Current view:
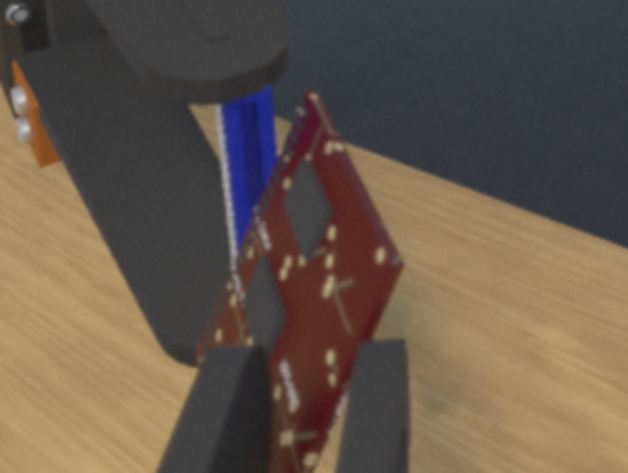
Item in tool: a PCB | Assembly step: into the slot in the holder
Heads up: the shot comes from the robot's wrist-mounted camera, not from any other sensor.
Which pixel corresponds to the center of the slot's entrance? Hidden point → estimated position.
[261, 233]
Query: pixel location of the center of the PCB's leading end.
[255, 221]
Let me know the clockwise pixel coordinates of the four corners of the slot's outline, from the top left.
[239, 105], [256, 102], [280, 349], [265, 354]
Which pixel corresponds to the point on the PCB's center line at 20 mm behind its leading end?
[285, 320]
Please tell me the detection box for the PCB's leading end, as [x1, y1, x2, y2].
[196, 89, 316, 348]
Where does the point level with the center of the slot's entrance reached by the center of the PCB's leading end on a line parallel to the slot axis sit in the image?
[253, 212]
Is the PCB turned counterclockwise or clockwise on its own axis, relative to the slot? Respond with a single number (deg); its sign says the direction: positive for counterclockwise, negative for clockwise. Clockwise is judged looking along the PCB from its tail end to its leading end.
-26
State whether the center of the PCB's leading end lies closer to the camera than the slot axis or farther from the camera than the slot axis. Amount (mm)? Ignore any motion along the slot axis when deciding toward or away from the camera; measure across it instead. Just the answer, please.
3.7 mm closer
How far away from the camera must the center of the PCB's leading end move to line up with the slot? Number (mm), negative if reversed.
+3.7
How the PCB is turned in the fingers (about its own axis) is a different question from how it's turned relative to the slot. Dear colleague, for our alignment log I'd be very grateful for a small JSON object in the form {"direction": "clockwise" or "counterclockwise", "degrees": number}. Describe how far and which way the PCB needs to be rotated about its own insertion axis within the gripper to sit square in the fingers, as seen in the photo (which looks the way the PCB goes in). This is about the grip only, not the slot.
{"direction": "counterclockwise", "degrees": 27}
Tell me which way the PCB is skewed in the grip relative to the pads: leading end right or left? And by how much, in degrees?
23° left
